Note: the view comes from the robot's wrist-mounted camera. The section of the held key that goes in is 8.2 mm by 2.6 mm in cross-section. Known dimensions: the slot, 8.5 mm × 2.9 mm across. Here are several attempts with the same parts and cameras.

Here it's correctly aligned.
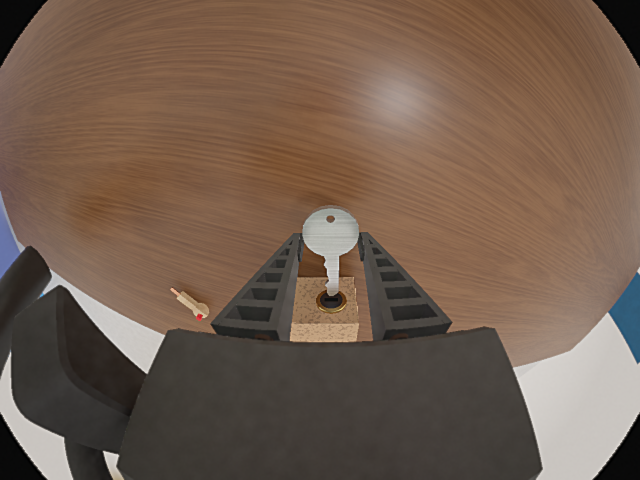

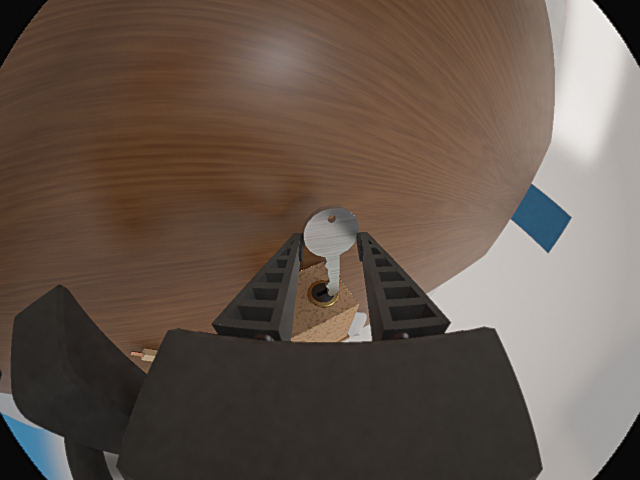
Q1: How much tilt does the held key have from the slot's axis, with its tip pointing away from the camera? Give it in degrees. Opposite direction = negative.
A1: -9.9
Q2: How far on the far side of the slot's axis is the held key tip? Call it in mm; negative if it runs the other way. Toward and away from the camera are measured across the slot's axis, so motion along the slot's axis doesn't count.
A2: -0.6

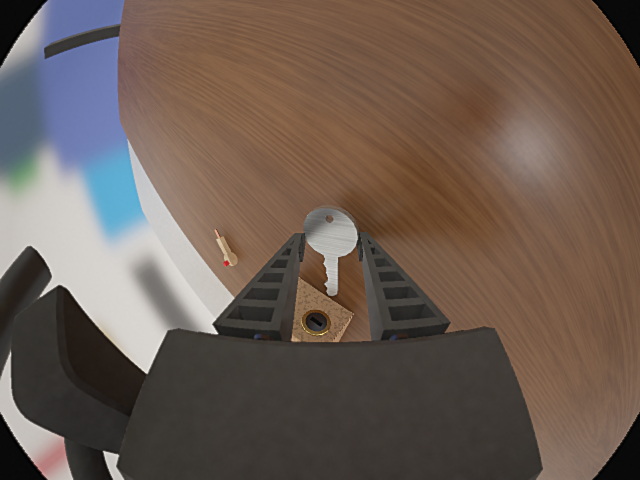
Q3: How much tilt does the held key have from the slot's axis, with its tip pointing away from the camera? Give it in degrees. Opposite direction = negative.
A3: -4.5
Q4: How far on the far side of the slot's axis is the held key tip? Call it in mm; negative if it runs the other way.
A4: +10.7

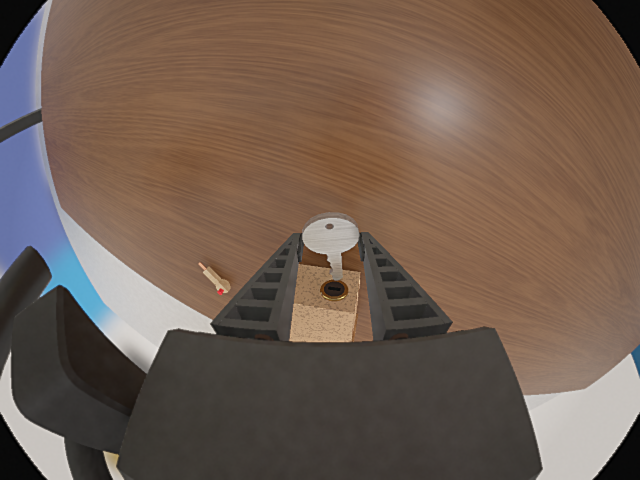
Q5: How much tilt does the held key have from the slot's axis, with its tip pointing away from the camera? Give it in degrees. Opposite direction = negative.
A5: +17.9
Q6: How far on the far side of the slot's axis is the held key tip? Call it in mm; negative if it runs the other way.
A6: -1.4

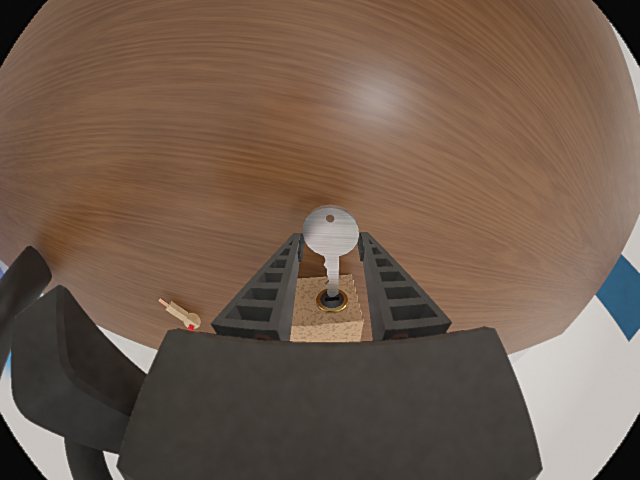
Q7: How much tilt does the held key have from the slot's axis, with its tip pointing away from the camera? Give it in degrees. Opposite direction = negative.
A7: -0.8
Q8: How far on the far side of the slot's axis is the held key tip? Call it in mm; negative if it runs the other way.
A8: +2.4

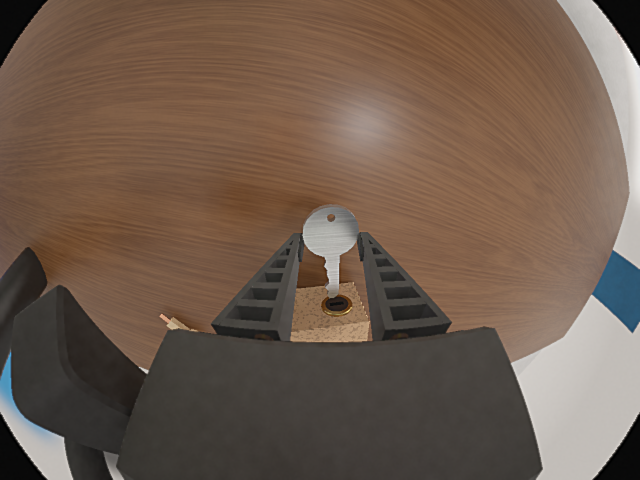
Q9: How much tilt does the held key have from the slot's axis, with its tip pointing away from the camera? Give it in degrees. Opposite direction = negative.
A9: +5.5

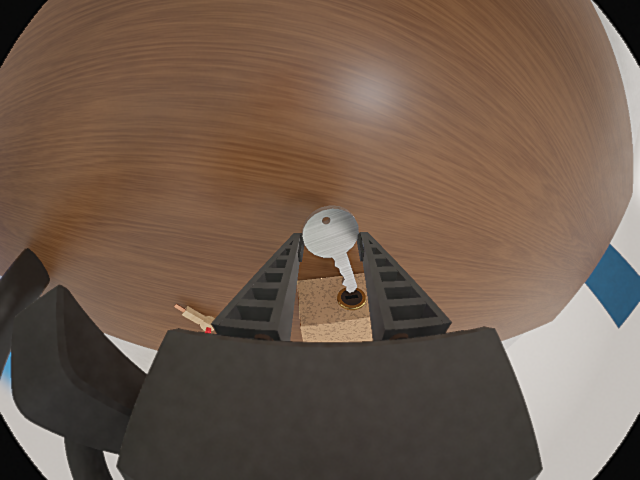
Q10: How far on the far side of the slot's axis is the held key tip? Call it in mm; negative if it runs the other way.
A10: -4.4
